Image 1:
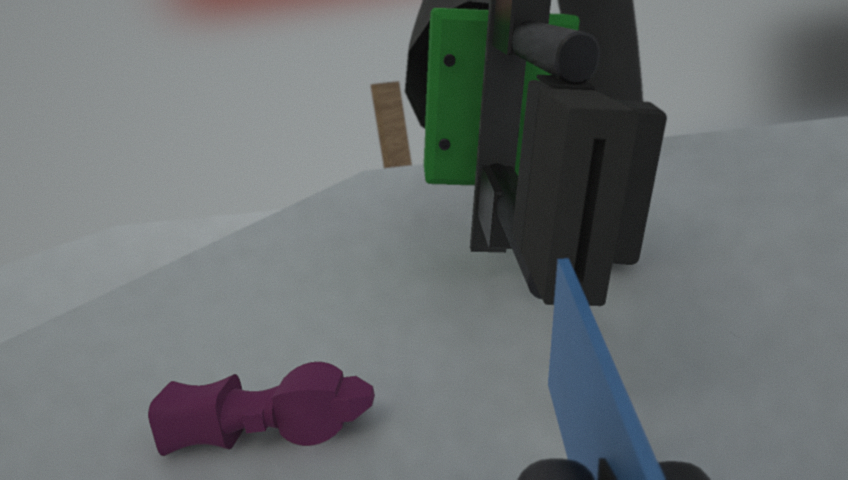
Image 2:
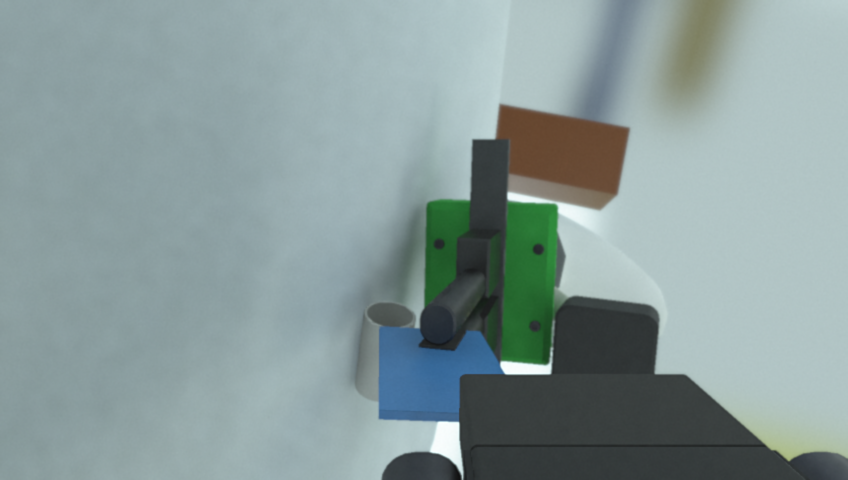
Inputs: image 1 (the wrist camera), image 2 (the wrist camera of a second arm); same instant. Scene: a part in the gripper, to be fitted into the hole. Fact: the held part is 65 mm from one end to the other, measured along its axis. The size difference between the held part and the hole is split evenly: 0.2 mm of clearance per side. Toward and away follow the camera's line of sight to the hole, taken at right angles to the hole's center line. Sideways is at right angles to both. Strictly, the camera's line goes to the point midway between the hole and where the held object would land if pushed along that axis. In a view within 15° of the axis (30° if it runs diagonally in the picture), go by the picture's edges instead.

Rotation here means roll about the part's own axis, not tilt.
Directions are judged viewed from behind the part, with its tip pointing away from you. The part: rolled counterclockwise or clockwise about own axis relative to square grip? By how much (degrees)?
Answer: Counterclockwise, 3 degrees

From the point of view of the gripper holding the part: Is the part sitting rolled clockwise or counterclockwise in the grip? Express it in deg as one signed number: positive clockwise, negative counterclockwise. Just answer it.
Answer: -3
